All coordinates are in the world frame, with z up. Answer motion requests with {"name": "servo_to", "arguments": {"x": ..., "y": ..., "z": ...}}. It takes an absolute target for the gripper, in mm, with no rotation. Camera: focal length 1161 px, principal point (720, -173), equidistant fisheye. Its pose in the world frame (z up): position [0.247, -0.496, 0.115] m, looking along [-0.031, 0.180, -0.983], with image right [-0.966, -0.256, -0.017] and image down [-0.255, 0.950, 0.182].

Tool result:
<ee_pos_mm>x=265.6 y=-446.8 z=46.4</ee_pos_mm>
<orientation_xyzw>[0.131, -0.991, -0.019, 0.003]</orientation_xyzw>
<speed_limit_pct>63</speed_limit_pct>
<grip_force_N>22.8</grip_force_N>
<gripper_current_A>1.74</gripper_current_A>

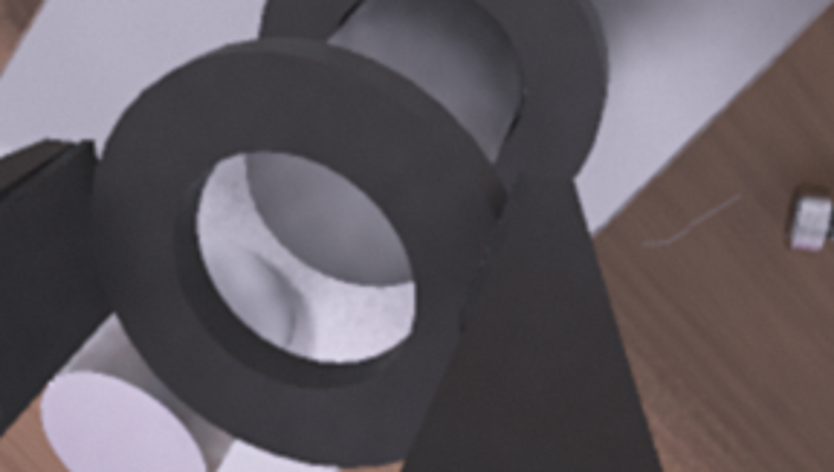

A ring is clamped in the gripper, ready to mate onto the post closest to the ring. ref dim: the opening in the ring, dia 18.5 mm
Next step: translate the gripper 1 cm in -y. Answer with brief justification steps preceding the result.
Now at x=265.6 y=-446.8 z=46.4
Move by x=0.0 y=-10.0 z=0.0
x: 265.6 + 0.0 = 265.6
y: -446.8 - 10.0 = -456.8
z: 46.4 + 0.0 = 46.4
Answer: {"name": "servo_to", "arguments": {"x": 265.6, "y": -456.8, "z": 46.4}}
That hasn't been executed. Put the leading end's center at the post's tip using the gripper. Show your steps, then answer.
Now at x=265.6 y=-446.8 z=46.4
Move by x=-1.7 y=-4.4 z=-3.2
x: 265.6 - 1.7 = 263.9
y: -446.8 - 4.4 = -451.2
z: 46.4 - 3.2 = 43.2
Answer: {"name": "servo_to", "arguments": {"x": 263.9, "y": -451.2, "z": 43.2}}
